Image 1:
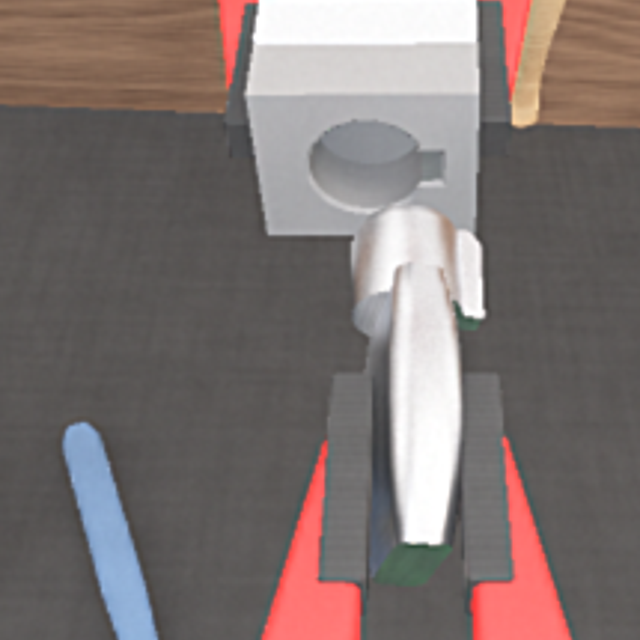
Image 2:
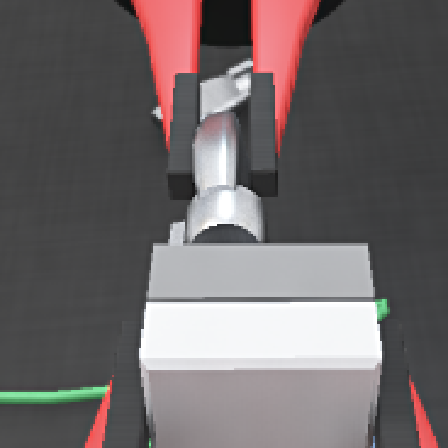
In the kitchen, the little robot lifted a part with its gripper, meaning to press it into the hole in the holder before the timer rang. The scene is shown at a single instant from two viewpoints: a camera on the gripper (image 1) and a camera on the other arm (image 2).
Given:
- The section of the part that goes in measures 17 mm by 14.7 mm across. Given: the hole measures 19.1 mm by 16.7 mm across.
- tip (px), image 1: (407, 231)
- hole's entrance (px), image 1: (367, 168)
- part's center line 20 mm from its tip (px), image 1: (408, 361)
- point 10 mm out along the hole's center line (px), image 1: (364, 217)
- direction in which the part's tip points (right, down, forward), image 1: [-0.01, -0.87, 0.49]
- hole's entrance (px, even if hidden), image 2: (260, 310)
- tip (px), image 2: (225, 257)
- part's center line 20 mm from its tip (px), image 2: (227, 204)
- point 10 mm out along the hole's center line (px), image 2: (260, 268)
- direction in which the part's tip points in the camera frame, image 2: [0.03, 0.50, -0.86]
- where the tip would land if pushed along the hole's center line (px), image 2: (223, 310)
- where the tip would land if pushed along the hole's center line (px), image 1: (408, 168)
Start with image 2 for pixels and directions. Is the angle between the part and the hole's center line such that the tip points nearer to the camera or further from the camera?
nearer
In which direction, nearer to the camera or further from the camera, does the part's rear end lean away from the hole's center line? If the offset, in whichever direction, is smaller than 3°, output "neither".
further
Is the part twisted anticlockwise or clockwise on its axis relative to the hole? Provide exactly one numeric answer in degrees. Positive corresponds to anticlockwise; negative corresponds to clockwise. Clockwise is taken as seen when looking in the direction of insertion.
-14
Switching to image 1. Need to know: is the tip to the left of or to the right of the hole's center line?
right
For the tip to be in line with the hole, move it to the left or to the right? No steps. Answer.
left
